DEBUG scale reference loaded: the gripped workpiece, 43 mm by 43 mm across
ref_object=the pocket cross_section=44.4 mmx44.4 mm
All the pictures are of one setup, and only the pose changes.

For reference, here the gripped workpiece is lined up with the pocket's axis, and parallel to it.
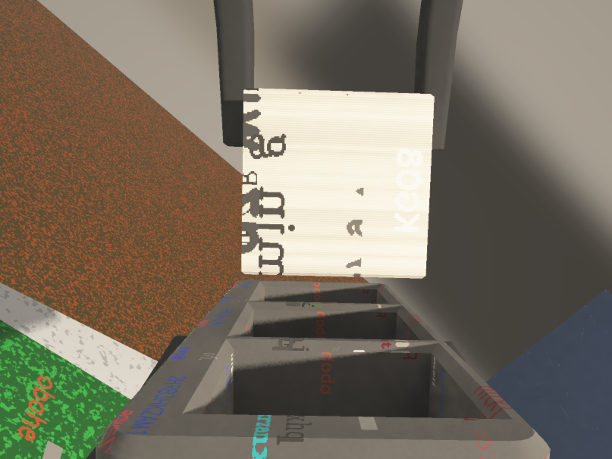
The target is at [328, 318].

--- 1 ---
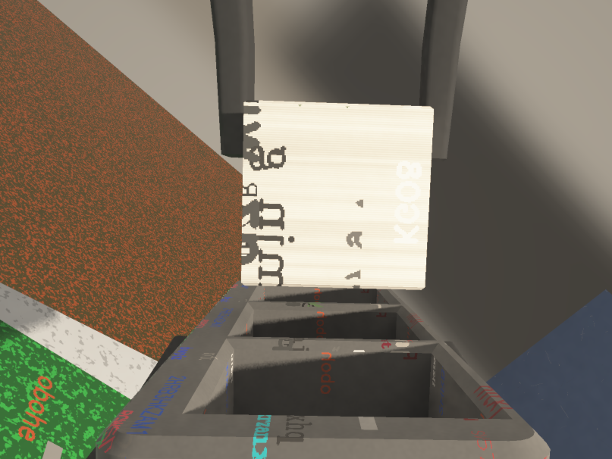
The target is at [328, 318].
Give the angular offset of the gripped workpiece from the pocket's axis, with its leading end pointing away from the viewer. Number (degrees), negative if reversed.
0

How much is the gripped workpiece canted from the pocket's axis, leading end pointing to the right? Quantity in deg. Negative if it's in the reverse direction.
0

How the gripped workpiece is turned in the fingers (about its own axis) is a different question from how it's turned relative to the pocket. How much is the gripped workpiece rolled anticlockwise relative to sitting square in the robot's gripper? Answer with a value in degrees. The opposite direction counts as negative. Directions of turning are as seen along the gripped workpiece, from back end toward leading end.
7

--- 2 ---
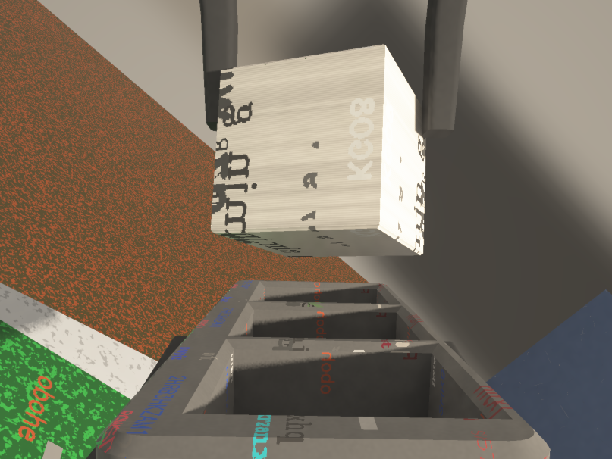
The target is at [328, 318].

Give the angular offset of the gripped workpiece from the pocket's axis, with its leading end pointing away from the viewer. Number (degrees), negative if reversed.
-13

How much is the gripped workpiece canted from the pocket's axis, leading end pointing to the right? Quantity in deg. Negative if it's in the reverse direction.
-1

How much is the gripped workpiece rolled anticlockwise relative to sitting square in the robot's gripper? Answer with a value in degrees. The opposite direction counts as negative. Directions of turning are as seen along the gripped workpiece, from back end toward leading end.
-24

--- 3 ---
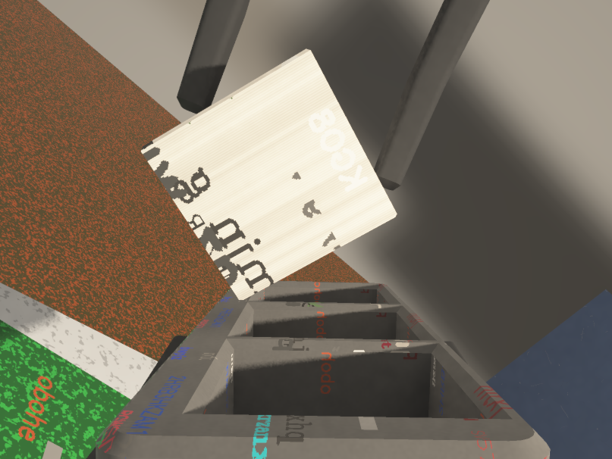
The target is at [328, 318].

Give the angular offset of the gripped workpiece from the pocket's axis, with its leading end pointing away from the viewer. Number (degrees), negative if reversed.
15

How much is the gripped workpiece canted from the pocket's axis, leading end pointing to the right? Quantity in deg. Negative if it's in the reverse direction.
31

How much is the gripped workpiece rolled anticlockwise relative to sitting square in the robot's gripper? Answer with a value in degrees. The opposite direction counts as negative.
7

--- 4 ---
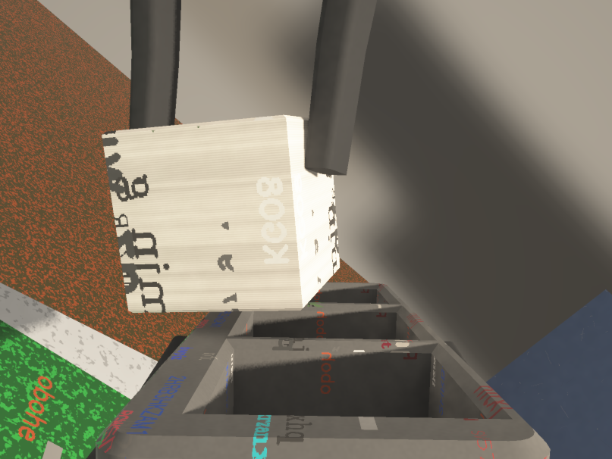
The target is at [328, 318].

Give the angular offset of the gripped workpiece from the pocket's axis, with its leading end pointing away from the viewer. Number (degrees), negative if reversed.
5

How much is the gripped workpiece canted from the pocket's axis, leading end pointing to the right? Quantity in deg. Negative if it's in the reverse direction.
6

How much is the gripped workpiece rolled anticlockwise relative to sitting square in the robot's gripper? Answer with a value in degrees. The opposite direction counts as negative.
14
